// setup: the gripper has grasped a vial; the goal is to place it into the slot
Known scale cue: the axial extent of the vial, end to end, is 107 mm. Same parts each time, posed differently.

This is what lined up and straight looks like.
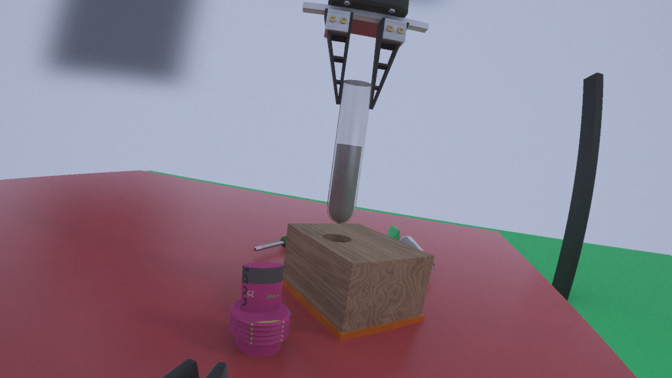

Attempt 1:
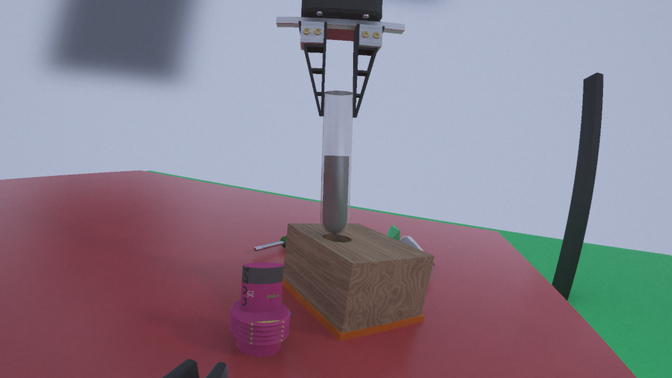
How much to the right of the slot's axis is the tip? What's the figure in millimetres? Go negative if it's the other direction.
-2.5

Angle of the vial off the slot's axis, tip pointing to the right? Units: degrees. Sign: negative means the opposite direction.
6
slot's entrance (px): (337, 238)
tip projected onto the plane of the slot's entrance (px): (333, 237)
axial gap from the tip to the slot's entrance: 2.9 mm

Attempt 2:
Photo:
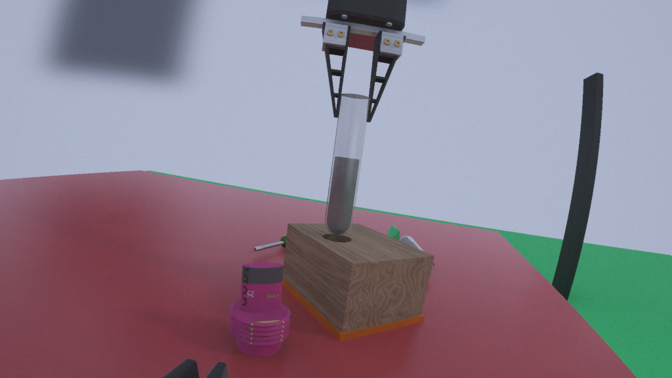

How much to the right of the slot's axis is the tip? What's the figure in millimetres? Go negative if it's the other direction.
-0.4

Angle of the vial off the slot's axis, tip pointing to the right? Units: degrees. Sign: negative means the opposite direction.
0
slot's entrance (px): (337, 238)
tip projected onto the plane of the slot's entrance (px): (336, 237)
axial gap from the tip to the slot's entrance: 2.1 mm

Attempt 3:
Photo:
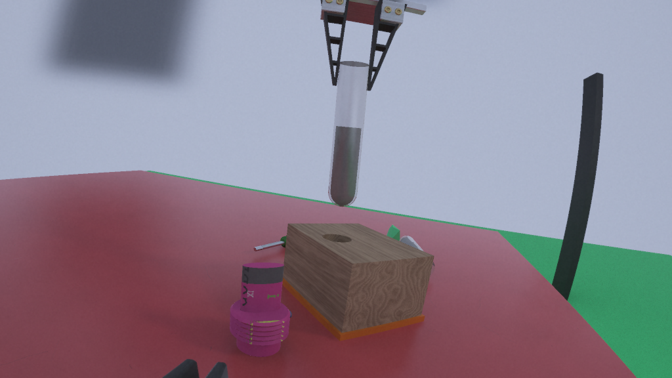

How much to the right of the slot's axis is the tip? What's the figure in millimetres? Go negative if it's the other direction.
0.1

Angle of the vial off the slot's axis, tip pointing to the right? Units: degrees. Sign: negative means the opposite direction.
2
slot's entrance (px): (337, 238)
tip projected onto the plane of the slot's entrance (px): (337, 238)
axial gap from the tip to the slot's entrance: 25.2 mm

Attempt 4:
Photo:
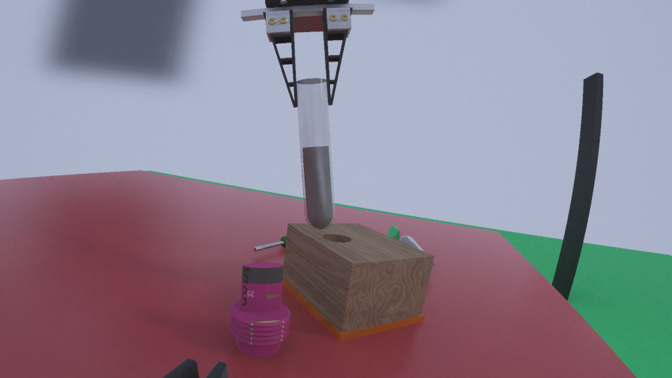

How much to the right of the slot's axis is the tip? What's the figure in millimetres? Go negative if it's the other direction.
-12.8

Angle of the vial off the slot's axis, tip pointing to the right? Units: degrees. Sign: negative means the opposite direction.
11
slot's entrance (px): (337, 238)
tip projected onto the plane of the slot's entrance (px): (319, 240)
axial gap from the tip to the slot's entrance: 8.5 mm

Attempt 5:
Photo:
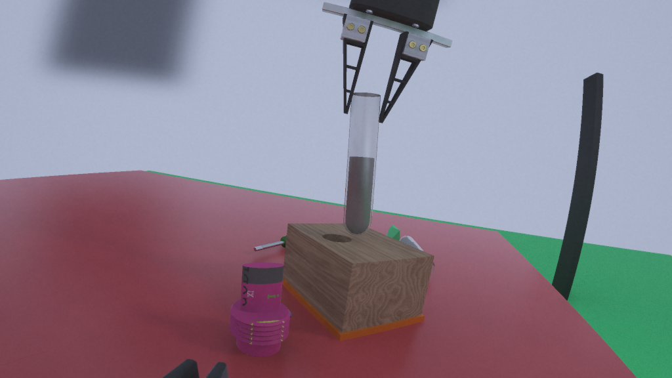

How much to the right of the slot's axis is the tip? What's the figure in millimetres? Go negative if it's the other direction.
14.4

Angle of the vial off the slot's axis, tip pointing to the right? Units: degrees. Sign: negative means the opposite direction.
4
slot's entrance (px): (337, 238)
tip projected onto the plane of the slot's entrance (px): (355, 239)
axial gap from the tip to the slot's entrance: 4.3 mm
